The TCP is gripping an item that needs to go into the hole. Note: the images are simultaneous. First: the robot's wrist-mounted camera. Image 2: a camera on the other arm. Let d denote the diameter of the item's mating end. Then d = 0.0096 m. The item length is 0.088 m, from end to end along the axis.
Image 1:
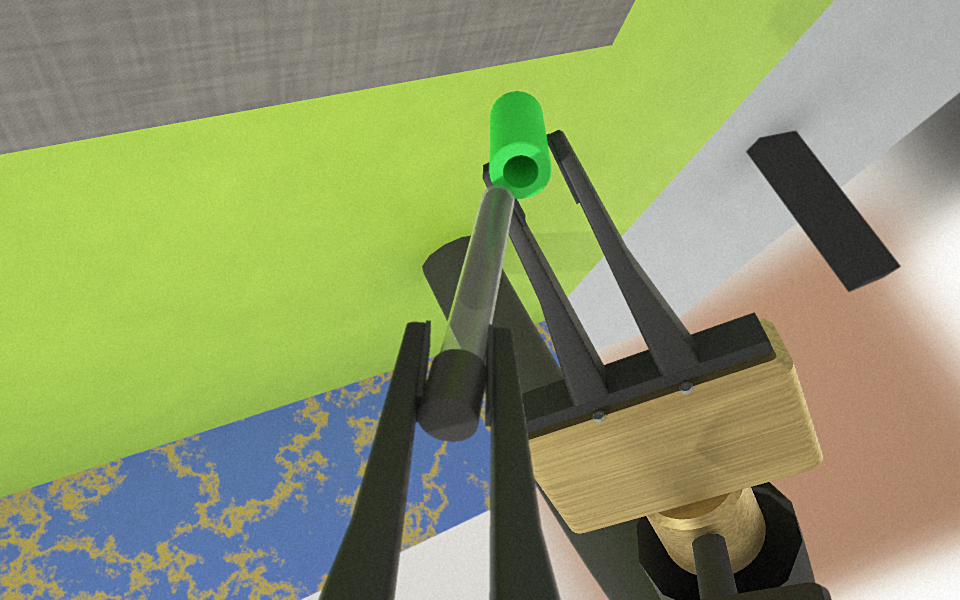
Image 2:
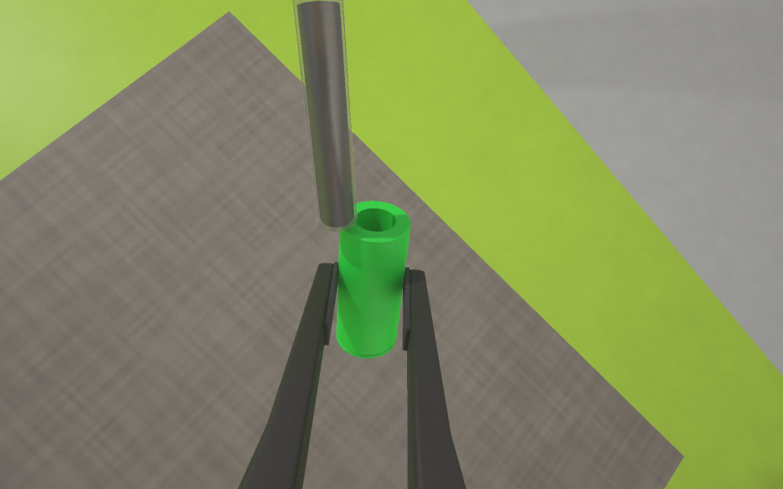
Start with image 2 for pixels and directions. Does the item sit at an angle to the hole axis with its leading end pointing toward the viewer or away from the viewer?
toward

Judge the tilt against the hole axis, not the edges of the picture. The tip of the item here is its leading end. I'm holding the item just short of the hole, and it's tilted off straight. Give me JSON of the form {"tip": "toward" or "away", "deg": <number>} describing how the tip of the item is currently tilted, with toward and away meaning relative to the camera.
{"tip": "toward", "deg": 3.2}

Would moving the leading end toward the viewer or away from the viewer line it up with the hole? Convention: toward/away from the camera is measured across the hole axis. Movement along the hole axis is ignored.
away

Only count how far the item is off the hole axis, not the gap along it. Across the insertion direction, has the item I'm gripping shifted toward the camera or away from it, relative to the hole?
It has shifted toward the camera.

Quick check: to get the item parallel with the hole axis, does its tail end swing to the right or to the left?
right

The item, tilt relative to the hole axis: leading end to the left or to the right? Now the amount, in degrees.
right, 5.7°
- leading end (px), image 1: (498, 198)
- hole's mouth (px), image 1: (520, 171)
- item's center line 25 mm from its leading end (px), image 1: (488, 243)
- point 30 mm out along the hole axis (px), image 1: (524, 224)
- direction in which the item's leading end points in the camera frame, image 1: [0.13, -0.59, 0.80]
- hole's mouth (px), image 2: (375, 219)
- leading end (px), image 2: (337, 221)
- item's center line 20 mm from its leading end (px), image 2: (330, 144)
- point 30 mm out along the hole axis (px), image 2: (384, 105)
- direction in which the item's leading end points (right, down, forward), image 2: [0.02, 0.83, 0.56]
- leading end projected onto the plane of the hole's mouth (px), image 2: (337, 226)
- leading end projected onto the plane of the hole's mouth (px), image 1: (498, 196)

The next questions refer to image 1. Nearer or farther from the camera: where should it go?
nearer

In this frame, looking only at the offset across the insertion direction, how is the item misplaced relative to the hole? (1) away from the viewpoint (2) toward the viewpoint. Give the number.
1
